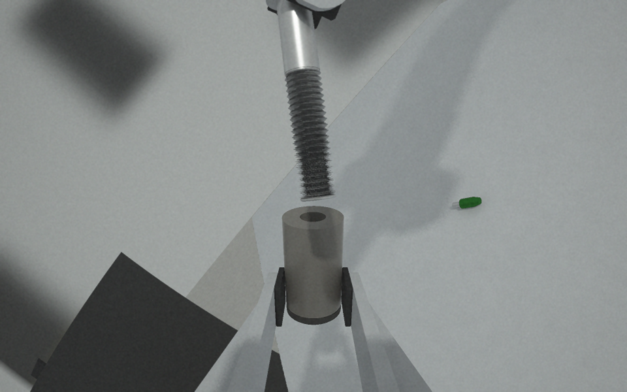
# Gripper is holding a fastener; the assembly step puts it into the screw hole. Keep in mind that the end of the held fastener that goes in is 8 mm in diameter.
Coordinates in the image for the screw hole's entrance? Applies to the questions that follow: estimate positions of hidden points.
(312, 216)

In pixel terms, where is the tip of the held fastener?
(318, 198)

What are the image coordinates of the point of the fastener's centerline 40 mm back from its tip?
(295, 21)

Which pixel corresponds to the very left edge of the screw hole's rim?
(299, 216)

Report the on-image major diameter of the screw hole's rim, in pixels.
26 px

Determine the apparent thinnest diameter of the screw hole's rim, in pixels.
10 px

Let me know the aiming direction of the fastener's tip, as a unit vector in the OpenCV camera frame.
[0.13, 0.99, 0.06]

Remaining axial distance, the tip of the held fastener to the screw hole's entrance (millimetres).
17.7 mm

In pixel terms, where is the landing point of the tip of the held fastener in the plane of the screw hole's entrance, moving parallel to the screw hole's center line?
(318, 271)

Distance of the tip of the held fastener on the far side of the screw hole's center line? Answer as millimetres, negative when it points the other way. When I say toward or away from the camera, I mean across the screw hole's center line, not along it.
-33.7

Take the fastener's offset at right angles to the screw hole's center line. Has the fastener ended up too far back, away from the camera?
No

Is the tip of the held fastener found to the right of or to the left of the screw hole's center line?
Right

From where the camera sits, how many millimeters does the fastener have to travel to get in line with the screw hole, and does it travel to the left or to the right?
1.4 mm, to the left

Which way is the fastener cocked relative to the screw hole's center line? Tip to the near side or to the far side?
Near side

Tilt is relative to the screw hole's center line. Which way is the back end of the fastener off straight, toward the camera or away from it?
Away from the camera, by 15.3°.

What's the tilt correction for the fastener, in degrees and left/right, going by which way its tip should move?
6.8° left

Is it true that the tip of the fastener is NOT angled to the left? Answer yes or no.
yes
